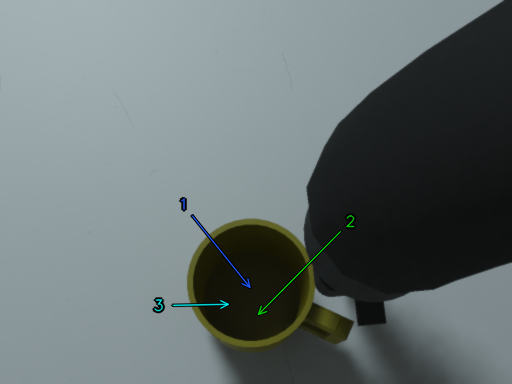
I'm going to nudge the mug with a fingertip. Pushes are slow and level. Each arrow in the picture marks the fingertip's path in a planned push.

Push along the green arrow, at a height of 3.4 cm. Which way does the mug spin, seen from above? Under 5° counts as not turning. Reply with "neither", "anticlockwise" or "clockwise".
clockwise
